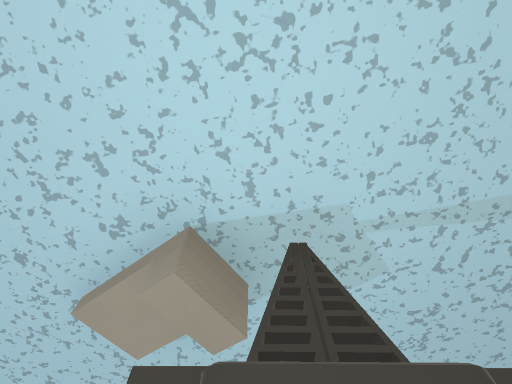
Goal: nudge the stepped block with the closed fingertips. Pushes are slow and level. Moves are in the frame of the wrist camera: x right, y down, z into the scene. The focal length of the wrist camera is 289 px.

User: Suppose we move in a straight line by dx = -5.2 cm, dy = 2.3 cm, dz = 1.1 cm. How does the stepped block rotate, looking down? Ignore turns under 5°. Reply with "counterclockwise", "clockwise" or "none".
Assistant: none

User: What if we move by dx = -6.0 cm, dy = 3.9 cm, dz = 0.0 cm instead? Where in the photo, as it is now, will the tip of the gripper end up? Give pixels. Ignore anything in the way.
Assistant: [187, 317]

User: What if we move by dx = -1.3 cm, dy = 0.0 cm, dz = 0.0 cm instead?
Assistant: [274, 247]
